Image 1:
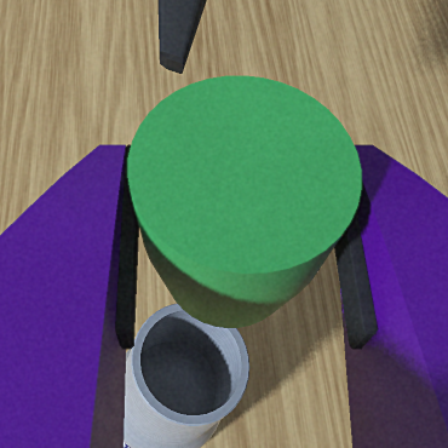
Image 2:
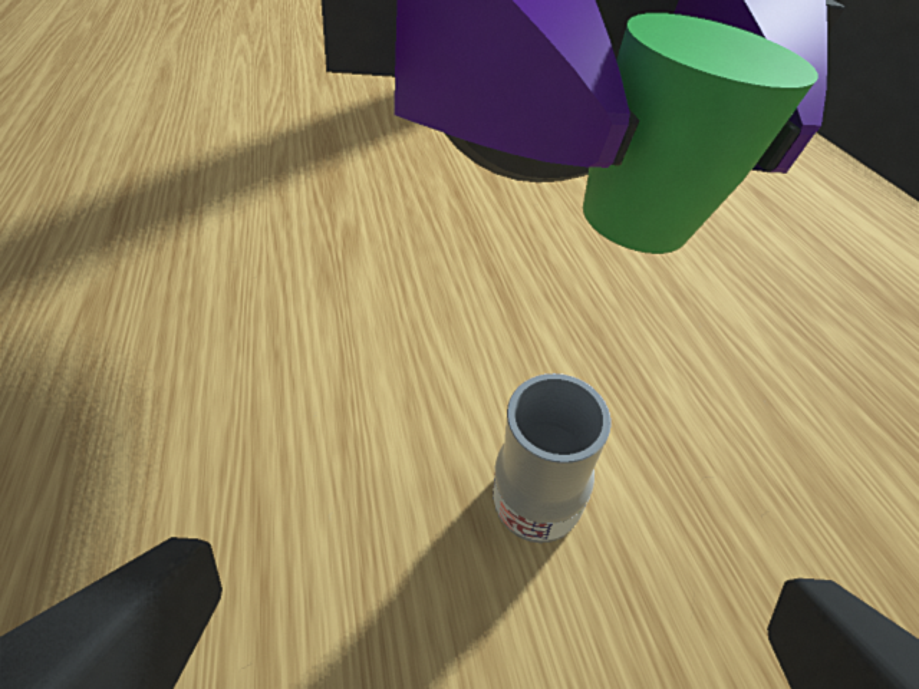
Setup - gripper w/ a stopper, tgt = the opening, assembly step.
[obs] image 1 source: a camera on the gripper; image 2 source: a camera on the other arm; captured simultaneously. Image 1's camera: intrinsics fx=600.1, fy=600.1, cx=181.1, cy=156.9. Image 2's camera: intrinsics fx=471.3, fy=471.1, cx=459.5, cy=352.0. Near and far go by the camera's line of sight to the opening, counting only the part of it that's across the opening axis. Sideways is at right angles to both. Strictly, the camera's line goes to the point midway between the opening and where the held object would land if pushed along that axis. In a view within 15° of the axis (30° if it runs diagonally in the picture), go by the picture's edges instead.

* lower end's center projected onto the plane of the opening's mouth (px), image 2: (577, 403)
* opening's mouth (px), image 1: (191, 360)
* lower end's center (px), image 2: (634, 219)

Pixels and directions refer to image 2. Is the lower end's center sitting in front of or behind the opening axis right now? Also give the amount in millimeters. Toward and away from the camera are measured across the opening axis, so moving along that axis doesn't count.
6.2 mm behind

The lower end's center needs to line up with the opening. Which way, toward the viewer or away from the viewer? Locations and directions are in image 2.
toward

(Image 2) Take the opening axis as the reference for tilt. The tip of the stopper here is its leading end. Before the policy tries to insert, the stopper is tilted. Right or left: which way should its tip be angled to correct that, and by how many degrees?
Right, 9 degrees

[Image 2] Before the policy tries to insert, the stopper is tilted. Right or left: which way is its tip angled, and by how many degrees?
Left, 9 degrees
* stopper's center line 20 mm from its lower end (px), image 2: (682, 122)
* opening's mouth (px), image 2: (558, 414)
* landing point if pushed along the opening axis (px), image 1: (164, 369)
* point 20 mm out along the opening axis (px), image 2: (567, 379)
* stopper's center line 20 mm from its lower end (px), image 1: (236, 208)
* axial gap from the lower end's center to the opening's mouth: 72.2 mm
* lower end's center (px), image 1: (227, 264)

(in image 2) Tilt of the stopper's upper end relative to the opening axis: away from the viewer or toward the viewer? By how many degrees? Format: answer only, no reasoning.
5° away

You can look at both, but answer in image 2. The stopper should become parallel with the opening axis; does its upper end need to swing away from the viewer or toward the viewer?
toward
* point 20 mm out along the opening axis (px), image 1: (206, 339)
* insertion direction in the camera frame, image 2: [0.03, 0.61, 0.79]
